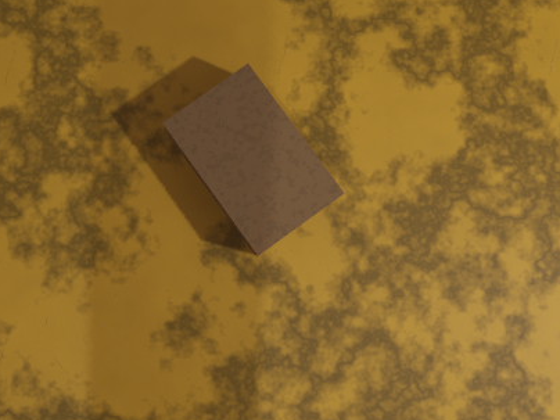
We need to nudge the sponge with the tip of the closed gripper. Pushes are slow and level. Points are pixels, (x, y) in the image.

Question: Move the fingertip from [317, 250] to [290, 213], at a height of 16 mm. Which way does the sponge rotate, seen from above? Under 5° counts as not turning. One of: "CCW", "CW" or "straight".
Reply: straight
